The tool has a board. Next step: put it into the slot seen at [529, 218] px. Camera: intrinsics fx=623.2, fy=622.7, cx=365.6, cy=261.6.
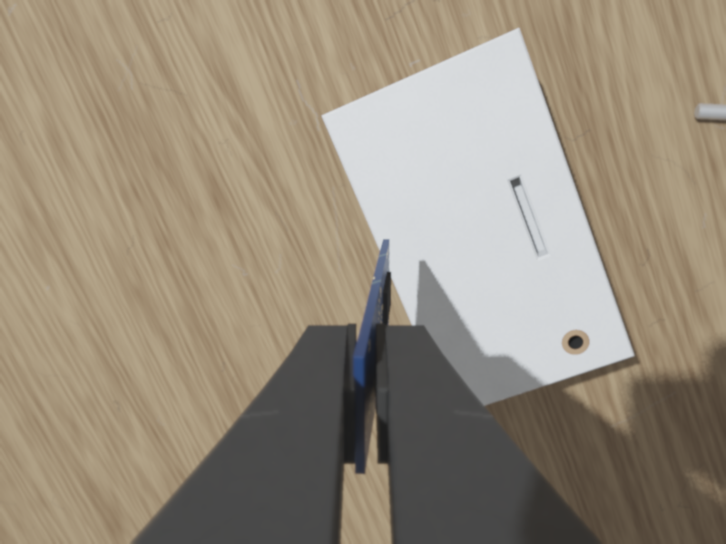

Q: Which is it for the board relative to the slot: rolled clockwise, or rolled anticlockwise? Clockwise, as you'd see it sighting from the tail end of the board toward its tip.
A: clockwise
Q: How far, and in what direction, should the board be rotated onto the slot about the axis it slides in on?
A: 23 degrees counterclockwise
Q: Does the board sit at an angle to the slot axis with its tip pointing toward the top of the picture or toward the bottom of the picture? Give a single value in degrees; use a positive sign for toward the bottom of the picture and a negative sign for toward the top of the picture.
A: -5
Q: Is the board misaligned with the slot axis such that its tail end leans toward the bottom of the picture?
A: yes
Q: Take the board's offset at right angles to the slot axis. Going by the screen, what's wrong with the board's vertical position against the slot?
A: It's low
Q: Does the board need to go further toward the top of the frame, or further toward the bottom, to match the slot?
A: Further toward the top
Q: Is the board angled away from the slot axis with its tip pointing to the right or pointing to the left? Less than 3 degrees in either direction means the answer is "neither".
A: neither
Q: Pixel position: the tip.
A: (386, 280)
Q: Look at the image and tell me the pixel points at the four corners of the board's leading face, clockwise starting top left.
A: (383, 238), (390, 238), (389, 320), (382, 320)
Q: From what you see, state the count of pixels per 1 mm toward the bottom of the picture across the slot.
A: 3.9
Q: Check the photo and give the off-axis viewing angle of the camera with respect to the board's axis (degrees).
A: 22 degrees
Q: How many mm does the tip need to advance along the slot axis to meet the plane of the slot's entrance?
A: Can't tell exactly from nearly end-on: about 9 to 26 mm. A side view would settle it.
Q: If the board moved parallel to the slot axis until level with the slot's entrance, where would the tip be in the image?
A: (390, 258)
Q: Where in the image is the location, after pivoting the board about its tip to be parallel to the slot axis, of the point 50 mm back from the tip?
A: (367, 374)
